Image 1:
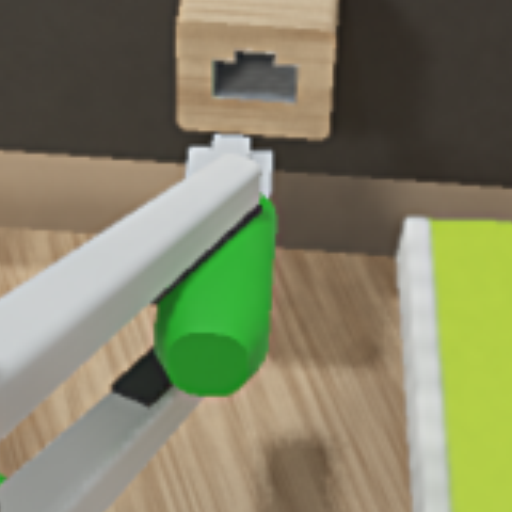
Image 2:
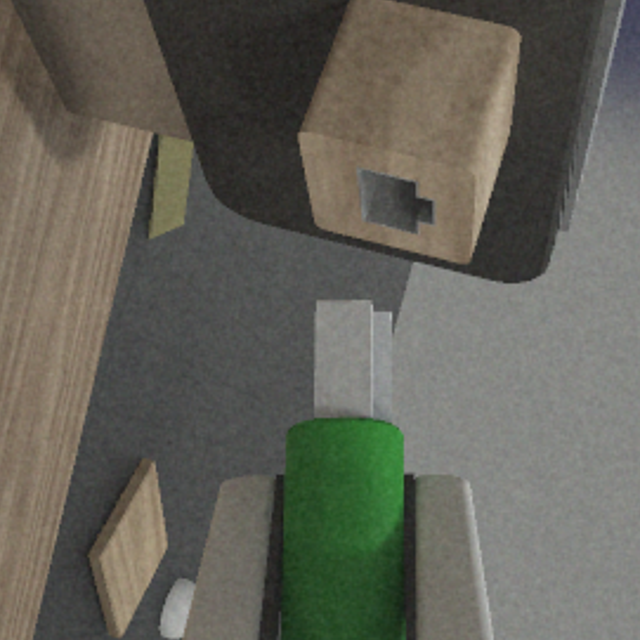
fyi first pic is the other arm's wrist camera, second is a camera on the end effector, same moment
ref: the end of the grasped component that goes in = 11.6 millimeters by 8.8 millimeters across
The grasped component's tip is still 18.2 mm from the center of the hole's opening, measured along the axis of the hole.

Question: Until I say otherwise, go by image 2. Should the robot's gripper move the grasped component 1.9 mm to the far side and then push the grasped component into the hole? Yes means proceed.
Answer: No. Swing the grasped component's rear end 17° left, pivoting on its leading end. Then make that move, and slide it straight in.
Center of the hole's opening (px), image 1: [254, 81]
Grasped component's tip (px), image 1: [230, 169]
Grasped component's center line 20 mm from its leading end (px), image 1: [221, 244]
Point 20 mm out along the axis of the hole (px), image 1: [242, 179]
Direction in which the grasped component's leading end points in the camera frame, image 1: [0.06, -0.48, 0.88]
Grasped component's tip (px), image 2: [346, 318]
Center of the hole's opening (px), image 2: [389, 202]
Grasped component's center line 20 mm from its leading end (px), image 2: [345, 475]
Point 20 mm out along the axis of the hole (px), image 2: [343, 337]
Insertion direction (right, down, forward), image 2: [0.28, -0.91, 0.32]
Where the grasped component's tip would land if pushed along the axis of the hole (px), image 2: [389, 194]
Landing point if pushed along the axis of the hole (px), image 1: [241, 80]
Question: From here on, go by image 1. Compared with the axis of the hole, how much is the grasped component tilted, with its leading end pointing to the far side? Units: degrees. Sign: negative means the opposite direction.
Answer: 17
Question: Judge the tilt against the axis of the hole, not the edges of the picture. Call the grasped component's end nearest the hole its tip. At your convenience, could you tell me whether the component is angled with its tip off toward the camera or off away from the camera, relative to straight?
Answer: Away
